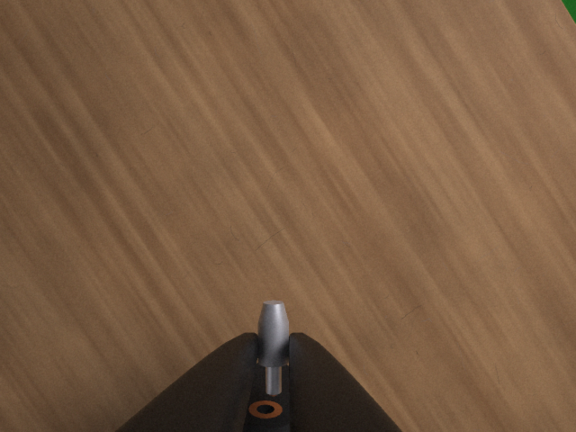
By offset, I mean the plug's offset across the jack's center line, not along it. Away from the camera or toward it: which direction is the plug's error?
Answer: Away from the camera.

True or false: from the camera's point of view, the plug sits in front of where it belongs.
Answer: False

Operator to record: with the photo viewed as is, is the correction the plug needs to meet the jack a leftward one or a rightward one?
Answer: Leftward

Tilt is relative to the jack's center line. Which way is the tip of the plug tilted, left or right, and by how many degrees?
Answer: Right, 2 degrees

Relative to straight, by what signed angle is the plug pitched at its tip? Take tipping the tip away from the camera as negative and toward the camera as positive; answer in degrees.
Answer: +3°
